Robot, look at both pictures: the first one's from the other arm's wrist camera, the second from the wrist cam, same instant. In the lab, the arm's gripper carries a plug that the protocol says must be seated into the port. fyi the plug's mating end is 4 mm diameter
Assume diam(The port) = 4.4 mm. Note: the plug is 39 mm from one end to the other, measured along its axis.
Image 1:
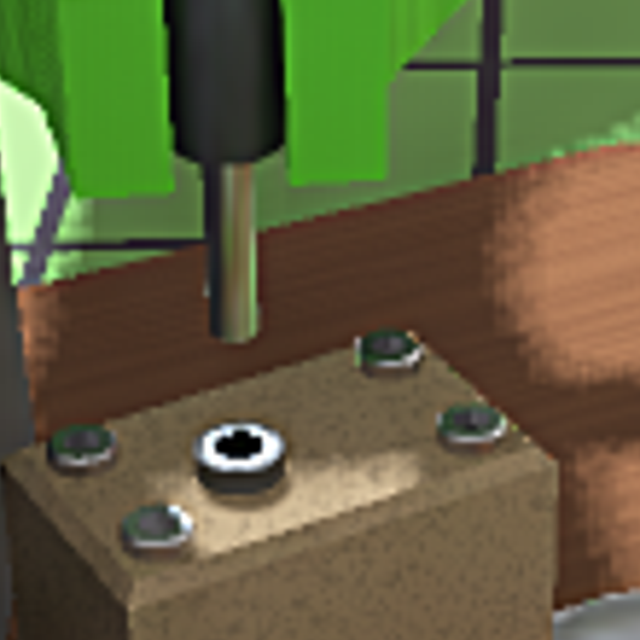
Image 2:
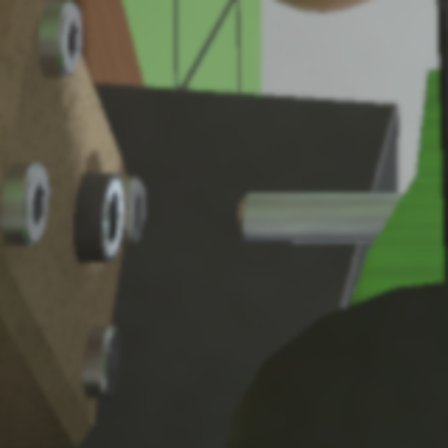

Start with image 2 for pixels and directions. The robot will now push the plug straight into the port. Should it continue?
Yes. It's lined up and straight, so guide it straight in.
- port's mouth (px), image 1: (239, 446)
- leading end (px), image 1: (234, 335)
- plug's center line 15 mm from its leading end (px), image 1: (227, 173)
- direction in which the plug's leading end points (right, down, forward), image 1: [-0.01, 0.79, 0.61]
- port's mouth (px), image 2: (113, 217)
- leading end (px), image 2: (240, 217)
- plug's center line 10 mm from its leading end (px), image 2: (357, 217)
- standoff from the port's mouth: 11.0 mm
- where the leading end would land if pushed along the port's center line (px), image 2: (113, 217)
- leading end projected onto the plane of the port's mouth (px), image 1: (239, 446)
